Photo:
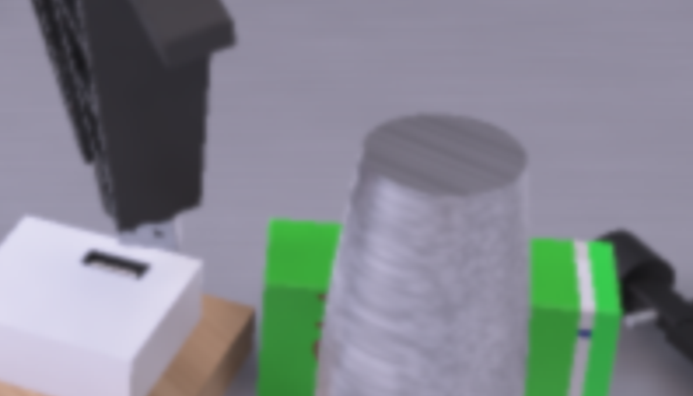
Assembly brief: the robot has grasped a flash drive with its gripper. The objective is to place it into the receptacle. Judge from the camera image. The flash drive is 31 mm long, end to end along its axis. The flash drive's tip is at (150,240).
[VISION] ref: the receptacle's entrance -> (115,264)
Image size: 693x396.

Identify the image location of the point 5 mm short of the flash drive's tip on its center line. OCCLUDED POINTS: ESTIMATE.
(147,225)
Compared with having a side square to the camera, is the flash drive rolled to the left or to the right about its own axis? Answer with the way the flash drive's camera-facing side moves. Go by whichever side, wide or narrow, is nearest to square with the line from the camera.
Left
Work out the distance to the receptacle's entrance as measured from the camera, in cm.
45.2 cm
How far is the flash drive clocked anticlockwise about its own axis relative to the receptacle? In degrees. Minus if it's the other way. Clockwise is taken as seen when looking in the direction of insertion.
10
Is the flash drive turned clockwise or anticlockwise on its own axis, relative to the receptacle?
Anticlockwise
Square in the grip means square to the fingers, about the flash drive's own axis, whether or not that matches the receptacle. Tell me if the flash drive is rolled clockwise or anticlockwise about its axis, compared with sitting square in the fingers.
Clockwise
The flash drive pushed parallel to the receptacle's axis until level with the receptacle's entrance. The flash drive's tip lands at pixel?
(149,270)
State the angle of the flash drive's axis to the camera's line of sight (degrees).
38
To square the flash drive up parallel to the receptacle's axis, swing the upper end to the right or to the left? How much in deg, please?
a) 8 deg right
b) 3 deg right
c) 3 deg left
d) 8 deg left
a
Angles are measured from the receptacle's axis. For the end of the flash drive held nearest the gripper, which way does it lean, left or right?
left
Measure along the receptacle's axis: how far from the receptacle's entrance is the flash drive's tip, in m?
0.0074 m
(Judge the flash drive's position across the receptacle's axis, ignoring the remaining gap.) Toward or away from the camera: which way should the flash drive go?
Away from the camera
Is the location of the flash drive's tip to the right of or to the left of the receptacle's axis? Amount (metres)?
0.0067 m right
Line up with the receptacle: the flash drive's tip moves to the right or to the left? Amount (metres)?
0.0067 m left
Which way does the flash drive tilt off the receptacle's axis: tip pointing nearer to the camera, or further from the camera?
Further
